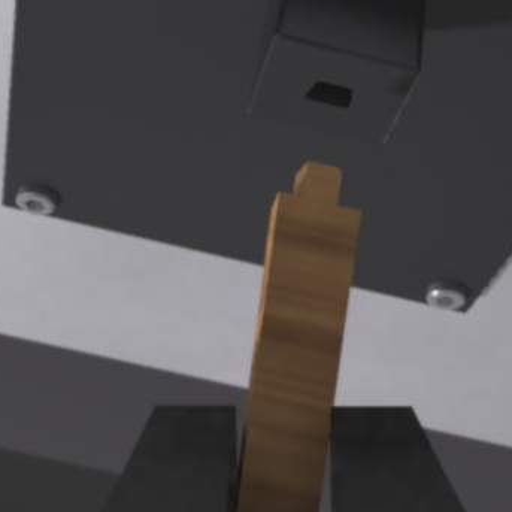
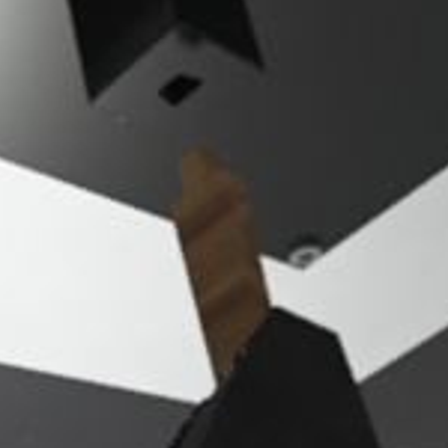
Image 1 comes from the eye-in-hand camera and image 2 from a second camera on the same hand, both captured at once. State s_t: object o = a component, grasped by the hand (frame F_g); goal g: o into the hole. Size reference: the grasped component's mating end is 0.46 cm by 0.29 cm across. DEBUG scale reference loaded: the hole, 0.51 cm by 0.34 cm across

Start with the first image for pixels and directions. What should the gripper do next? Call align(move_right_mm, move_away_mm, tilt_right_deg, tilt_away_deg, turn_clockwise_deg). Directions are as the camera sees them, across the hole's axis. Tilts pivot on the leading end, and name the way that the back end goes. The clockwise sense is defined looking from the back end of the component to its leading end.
align(0.0, 0.0, 0, 0, 0)
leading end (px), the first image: (321, 172)
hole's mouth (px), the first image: (331, 94)
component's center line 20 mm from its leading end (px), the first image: (297, 347)
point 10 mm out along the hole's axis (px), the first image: (321, 170)
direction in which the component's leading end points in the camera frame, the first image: [0.14, -0.80, 0.58]
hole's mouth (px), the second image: (179, 89)
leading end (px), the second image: (197, 159)
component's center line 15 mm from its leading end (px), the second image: (225, 272)
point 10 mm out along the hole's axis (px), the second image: (196, 157)
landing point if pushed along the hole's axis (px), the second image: (179, 88)
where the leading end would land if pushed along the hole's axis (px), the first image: (331, 94)
